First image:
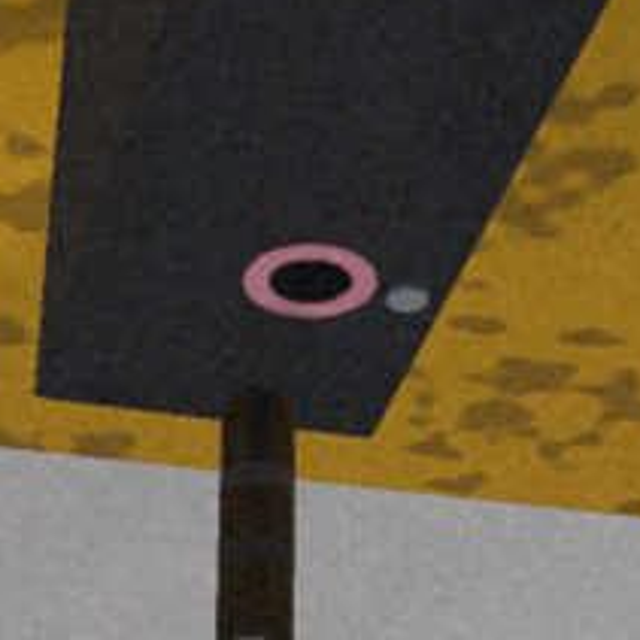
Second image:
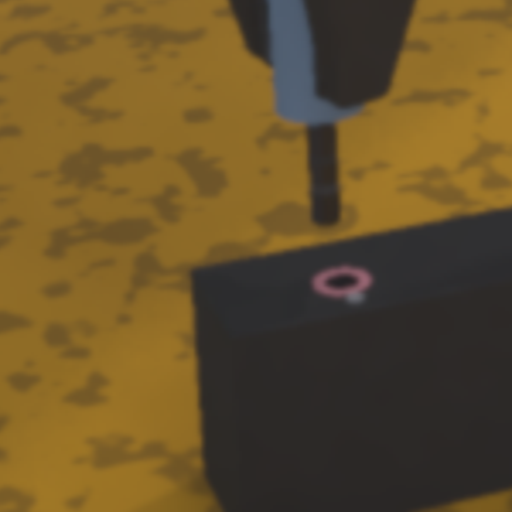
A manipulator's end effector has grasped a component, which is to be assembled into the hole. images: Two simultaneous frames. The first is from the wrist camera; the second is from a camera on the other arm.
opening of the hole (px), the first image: x=310, y=281
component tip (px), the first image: x=258, y=399
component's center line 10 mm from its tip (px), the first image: x=255, y=601
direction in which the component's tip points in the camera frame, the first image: [-0.01, -0.73, 0.69]
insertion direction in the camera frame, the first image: [-0.01, -0.73, 0.69]
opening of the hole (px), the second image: x=341, y=281
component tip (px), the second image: x=326, y=222
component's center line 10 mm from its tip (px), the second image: x=321, y=139
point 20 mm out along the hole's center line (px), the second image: x=333, y=114
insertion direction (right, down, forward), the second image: [0.03, 0.98, 0.21]
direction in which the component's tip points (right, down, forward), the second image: [0.03, 0.98, 0.21]
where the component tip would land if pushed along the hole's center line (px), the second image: x=329, y=274
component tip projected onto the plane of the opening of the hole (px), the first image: x=260, y=283
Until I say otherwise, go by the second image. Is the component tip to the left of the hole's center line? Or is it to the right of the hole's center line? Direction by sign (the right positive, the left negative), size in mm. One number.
-1.4
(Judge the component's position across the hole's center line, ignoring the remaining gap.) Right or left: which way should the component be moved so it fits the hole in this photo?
right
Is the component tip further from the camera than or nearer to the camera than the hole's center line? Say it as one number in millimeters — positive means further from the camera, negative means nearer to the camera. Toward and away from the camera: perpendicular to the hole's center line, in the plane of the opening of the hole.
+2.0
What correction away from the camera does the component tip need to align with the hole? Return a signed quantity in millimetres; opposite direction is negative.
-2.0
